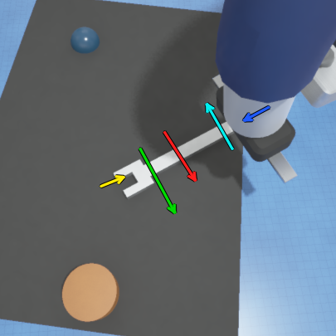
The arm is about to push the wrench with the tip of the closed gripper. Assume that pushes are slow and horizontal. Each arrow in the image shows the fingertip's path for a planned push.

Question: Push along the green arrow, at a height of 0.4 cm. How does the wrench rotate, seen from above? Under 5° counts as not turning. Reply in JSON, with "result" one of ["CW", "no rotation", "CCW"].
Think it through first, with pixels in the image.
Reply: The push goes from [140, 148] to [174, 212].
In the image, it goes mostly down.
The center of mass is at [181, 153].
The push's line passes left of the center of mass.
Pushing down, left of the center of mass, turns it counterclockwise.
Answer: {"result": "CCW"}
